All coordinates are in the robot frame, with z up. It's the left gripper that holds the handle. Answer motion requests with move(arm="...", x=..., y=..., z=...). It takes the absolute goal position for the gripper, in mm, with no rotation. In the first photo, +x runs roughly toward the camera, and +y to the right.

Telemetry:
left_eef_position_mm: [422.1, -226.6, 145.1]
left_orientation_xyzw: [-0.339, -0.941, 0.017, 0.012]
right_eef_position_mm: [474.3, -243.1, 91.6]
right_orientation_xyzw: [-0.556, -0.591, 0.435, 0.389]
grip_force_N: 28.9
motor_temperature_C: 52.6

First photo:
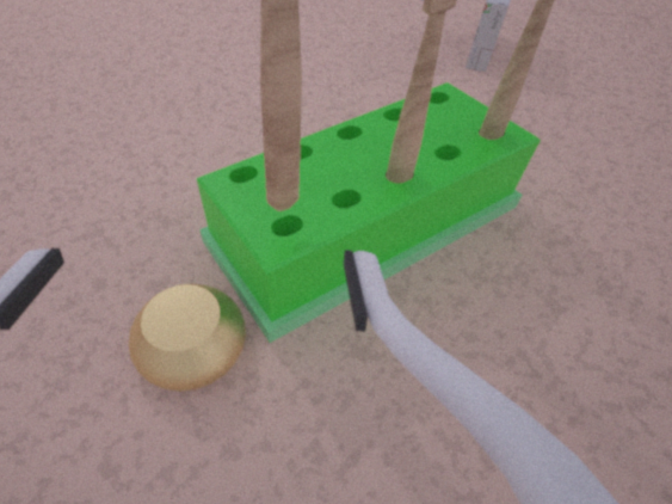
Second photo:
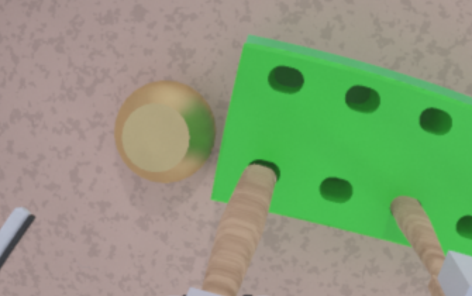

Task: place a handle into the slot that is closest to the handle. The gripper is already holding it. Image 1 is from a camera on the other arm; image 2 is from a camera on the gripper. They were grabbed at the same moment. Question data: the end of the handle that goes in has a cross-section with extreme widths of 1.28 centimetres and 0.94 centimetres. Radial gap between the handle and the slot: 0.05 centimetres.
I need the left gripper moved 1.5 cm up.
move(arm="left", x=422.1, y=-226.6, z=160.1)
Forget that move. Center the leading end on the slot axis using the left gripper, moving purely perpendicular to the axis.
move(arm="left", x=423.2, y=-225.1, z=145.1)
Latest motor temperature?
52.6 C
